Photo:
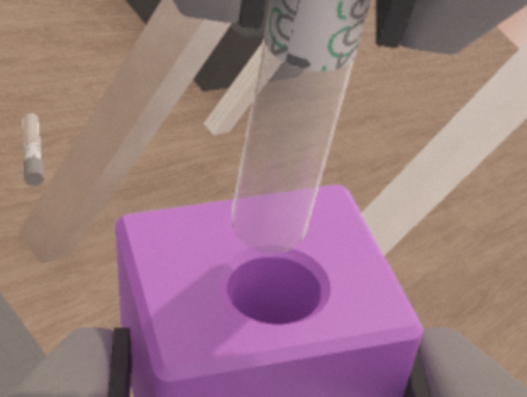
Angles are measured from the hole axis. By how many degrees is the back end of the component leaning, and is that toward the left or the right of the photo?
5°, toward the right.
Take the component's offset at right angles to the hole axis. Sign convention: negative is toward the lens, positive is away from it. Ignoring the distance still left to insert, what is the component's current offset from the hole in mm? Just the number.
2
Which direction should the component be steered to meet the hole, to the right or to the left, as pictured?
It should be steered to the right.
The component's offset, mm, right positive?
-2 mm
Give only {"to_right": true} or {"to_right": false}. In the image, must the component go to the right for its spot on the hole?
{"to_right": true}
